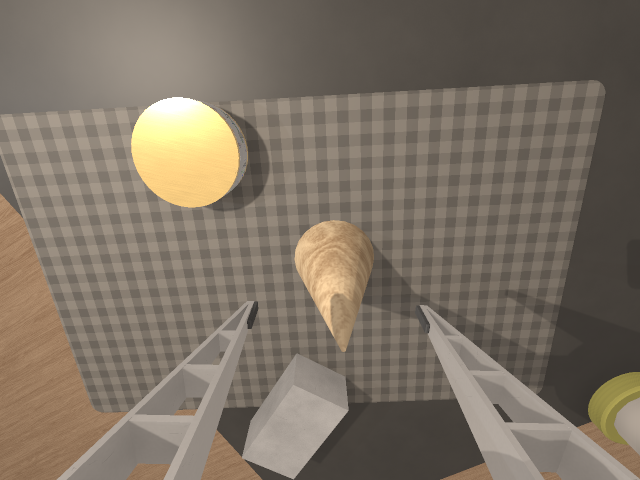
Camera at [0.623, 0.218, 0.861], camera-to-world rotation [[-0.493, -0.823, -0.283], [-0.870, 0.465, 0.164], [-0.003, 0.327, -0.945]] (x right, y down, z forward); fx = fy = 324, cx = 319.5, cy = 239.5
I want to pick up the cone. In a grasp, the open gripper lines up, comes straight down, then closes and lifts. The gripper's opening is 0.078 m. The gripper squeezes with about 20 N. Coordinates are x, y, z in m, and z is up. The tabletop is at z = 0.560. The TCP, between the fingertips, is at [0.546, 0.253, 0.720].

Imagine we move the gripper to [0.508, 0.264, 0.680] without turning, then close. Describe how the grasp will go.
It's held firmly, and lifts cleanly.

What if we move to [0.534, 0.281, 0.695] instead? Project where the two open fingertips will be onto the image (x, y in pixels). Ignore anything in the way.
[236, 319] and [367, 322]

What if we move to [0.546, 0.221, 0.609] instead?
[317, 216] and [414, 218]

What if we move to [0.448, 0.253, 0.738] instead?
[352, 465] and [500, 468]

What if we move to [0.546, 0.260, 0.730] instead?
[242, 322] and [408, 326]
